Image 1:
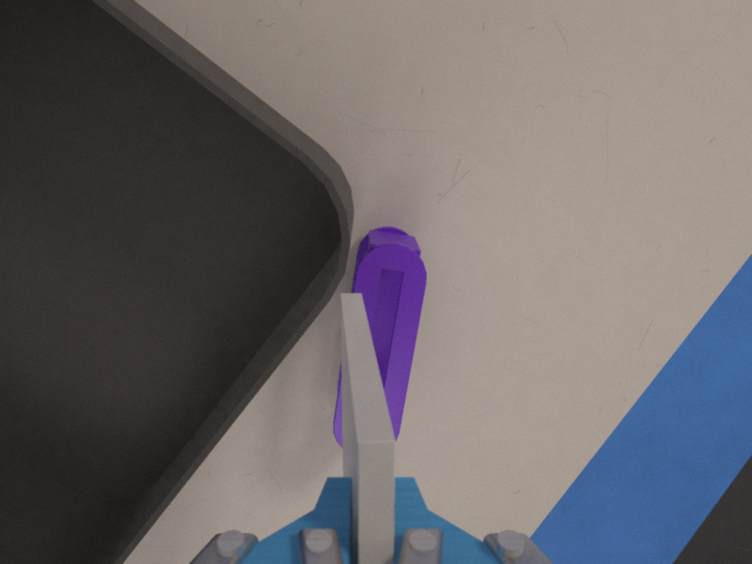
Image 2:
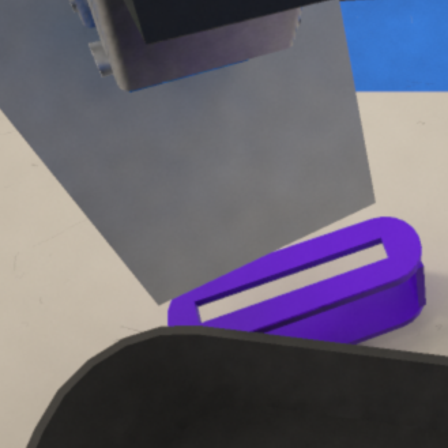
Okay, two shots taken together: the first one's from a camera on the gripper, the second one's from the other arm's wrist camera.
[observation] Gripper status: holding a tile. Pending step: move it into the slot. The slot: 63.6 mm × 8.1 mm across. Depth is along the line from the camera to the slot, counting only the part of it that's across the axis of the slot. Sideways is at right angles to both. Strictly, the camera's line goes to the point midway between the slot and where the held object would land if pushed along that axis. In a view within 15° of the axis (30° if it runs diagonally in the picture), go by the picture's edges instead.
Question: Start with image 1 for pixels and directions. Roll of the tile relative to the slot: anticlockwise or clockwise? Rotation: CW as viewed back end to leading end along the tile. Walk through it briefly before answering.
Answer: Across its leading end, its midline runs from (341, 389) to (361, 388)
Matched to the slot, that would run from (341, 387) to (361, 390)
So it's rolled about 9° anticlockwise
Answer: Anticlockwise
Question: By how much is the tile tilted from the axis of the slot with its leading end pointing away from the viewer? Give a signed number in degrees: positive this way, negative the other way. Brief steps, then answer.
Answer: If it were straight, the tile would be seen about 24° from end-on
It's seen about 25° from end-on
Its back end leans 25 - 24 = 1° away from the viewer, so its leading end points toward the viewer
Answer: -1
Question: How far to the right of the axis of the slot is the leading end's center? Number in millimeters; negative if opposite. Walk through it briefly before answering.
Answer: Leading end at (351, 389), slot at (379, 352)
Gap along the axis ≈ 38.5 mm
Pushed straight in, it lands at (353, 345)
Its miss has a component of 25.4 px to the left
Scale that way ≈ 2.71 px/mm
Offset = 25.4 / 2.71 = 9.4 mm
Answer: -9.4
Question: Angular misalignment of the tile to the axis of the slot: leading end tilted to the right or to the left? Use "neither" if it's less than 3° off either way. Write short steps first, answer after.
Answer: Leading end at (351, 389)
50 mm back along its center line: (362, 482)
If it were straight, that would be at (347, 479)
The difference has a component of 15.3 px to the right
At about 4.35 px/mm, that's 15.3 / 4.35 = 3.5 mm
Its back end leans asin(3.5 / 50) = 4° that way, so its leading end points to the left
Answer: Left
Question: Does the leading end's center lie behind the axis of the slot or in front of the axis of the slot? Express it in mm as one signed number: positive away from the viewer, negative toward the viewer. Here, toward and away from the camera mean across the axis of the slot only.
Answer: -2.9
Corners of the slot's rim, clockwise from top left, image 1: (381, 268), (404, 271), (376, 431), (356, 428)
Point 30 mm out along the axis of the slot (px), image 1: (381, 386)
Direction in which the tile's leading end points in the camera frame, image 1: [-0.08, -0.27, 0.96]
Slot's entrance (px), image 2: (292, 279)
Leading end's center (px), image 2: (267, 244)
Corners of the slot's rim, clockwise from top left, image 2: (194, 301), (381, 237), (389, 257), (198, 323)
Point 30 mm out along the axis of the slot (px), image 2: (271, 230)
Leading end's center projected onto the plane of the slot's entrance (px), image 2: (296, 305)
